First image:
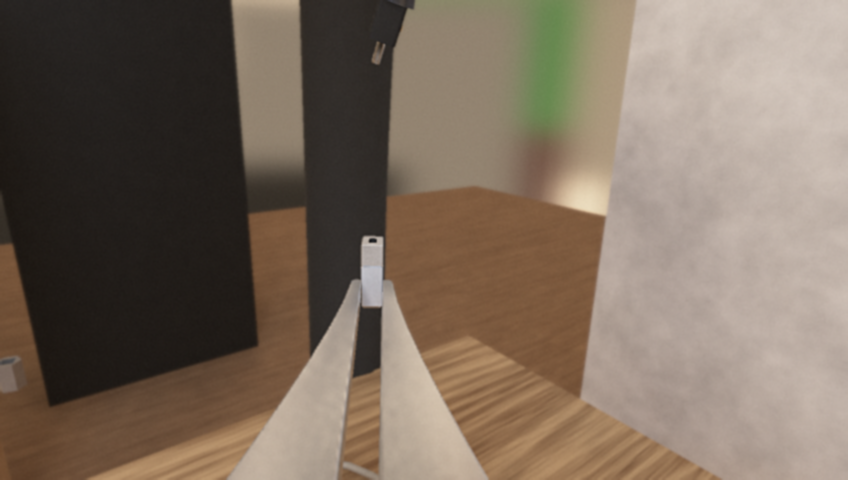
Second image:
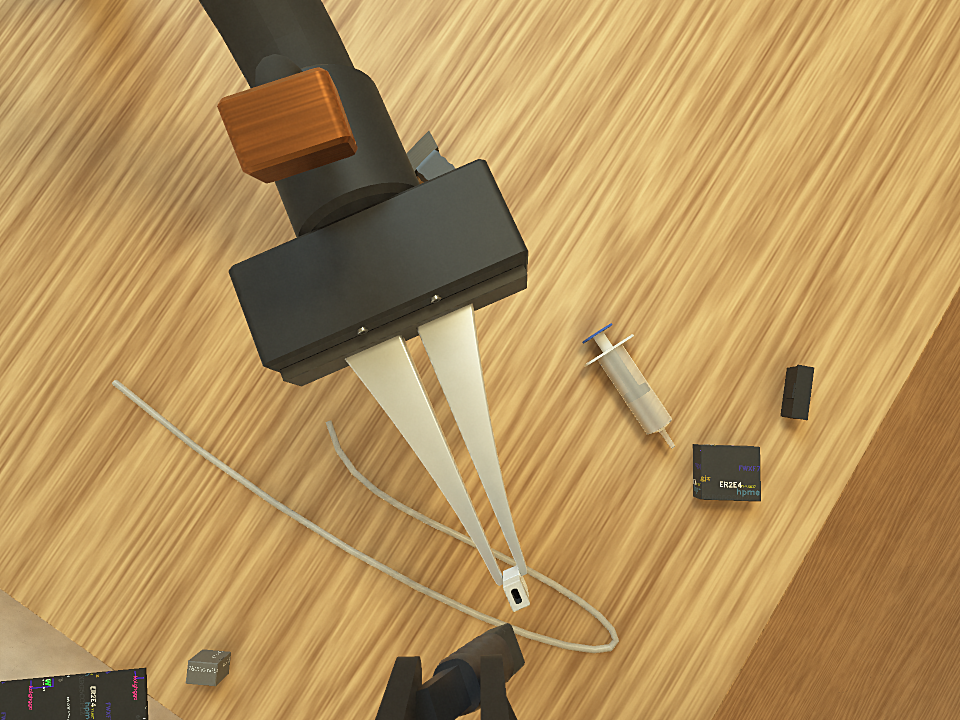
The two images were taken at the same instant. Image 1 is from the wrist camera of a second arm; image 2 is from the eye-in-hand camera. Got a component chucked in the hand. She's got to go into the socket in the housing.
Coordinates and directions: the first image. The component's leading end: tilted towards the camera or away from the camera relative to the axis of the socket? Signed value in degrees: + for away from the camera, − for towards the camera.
13
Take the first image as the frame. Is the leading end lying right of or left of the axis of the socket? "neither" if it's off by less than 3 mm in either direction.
neither
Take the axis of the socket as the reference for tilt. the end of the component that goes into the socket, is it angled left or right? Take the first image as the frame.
left
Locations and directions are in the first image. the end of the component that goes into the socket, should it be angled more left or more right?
right
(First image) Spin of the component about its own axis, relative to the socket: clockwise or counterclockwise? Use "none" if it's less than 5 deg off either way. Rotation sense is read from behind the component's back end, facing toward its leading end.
none
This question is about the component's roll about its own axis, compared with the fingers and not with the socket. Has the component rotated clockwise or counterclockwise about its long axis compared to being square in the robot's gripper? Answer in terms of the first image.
Counterclockwise
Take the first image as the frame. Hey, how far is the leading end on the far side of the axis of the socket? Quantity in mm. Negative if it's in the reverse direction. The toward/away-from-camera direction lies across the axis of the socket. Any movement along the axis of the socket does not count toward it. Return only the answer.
-5.7
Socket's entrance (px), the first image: [372, 240]
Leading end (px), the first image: [375, 61]
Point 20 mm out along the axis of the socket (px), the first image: [373, 185]
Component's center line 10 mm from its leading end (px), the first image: [385, 28]
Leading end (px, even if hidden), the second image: [512, 641]
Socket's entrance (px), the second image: [516, 596]
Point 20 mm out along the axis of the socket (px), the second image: [518, 613]
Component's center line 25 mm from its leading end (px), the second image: [479, 668]
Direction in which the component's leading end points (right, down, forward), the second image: [0.39, 0.17, 0.91]
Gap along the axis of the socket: 59.6 mm
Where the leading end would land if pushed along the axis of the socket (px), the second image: [509, 582]
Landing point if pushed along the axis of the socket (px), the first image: [373, 245]
